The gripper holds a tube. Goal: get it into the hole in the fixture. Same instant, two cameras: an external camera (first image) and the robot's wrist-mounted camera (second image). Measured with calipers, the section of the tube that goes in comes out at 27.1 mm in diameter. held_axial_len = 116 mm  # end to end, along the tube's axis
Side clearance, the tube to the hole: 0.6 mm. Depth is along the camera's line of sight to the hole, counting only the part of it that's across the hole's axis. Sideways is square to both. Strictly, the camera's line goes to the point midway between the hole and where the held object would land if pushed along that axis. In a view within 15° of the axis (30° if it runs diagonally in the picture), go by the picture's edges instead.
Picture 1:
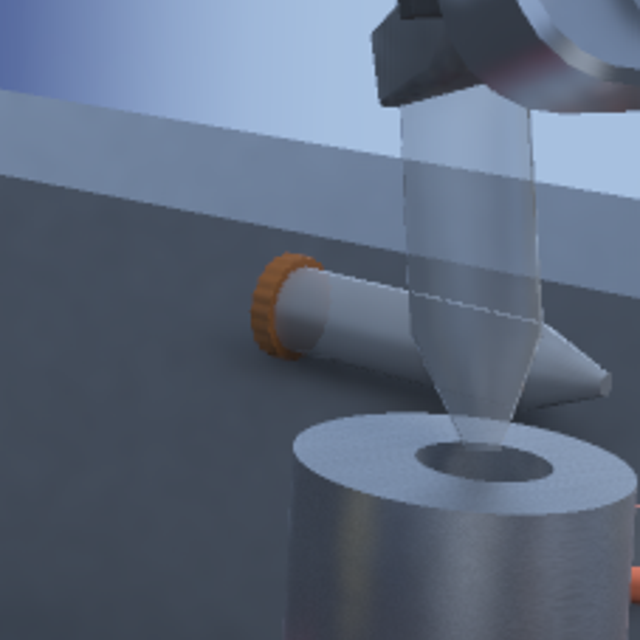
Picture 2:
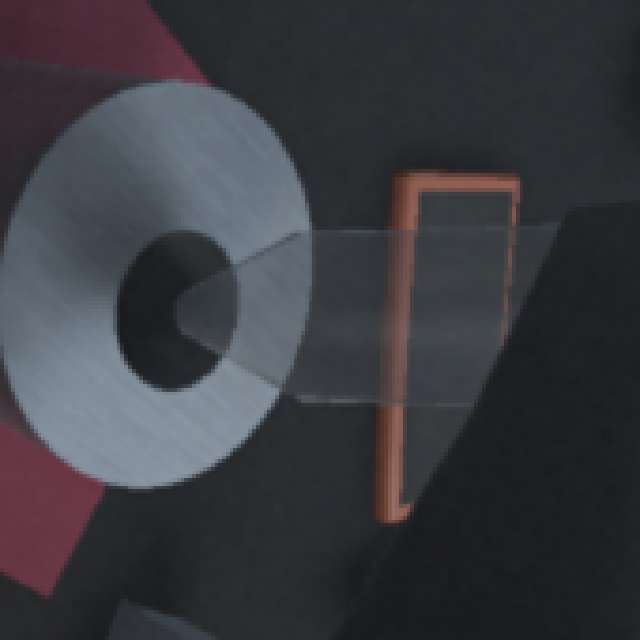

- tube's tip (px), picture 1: (482, 451)
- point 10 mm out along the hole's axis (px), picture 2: (216, 323)
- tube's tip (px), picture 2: (186, 312)
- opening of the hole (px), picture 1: (483, 461)
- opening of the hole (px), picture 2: (179, 311)
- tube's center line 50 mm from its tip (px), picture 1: (470, 211)
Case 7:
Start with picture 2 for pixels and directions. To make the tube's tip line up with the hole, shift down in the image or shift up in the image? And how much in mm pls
down, 0.1 mm
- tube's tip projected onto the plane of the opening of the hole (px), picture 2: (177, 310)
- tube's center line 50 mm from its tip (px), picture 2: (451, 316)
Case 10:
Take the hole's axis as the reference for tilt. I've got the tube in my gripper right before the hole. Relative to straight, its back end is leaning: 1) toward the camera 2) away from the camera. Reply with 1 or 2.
2
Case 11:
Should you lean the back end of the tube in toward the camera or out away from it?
toward
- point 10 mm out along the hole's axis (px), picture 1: (486, 415)
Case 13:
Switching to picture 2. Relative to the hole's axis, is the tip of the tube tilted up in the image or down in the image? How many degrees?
down, 13°
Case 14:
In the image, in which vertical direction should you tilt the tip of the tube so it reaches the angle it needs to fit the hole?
Up
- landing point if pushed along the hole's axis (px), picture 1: (482, 462)
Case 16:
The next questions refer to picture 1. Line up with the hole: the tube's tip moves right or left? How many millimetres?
right, 0.3 mm
